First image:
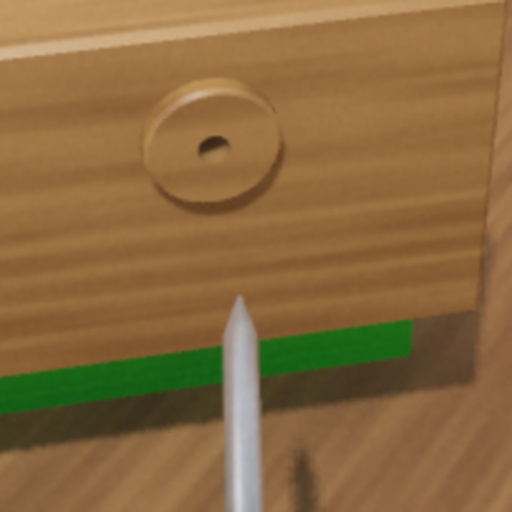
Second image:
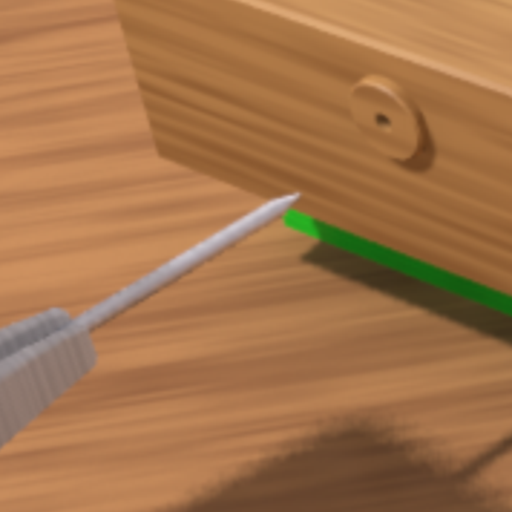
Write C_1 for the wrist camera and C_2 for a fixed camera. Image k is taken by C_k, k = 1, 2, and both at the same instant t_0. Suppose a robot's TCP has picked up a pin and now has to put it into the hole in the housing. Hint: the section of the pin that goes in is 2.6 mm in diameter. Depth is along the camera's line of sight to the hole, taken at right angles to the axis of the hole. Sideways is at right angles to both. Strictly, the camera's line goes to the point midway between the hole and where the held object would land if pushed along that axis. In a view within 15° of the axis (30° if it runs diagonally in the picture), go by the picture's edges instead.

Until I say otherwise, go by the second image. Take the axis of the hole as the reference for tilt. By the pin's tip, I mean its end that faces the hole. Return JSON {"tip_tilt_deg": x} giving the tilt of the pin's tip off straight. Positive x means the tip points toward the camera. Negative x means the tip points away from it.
{"tip_tilt_deg": 9}
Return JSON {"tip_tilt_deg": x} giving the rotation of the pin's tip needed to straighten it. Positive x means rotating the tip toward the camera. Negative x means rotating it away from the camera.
{"tip_tilt_deg": -9}
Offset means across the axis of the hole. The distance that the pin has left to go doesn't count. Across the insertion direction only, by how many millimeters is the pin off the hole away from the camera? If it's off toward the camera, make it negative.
+2 mm
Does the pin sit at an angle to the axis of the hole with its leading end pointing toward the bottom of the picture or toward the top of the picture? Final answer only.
Down
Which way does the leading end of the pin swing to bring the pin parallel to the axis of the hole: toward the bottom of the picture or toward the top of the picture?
Up
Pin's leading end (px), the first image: (239, 297)
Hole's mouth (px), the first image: (213, 149)
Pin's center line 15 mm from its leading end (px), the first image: (243, 464)
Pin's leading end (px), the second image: (300, 194)
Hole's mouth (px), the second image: (383, 122)
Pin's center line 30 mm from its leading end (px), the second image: (108, 310)
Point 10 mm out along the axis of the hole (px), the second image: (333, 162)
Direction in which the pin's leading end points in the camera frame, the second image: [0.71, -0.49, 0.51]
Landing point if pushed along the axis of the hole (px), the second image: (378, 131)
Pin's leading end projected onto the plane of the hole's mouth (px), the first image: (199, 168)
